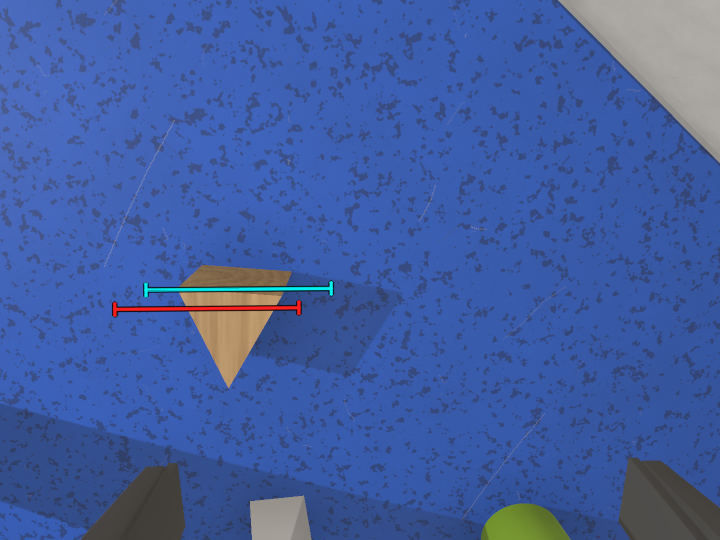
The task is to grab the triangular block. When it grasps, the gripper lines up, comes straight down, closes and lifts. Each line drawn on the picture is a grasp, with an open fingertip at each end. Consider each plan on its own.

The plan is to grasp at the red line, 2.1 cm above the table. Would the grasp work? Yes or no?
Yes

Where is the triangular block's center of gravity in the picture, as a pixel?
(238, 310)

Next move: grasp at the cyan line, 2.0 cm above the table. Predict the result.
It's held firmly, and lifts cleanly.
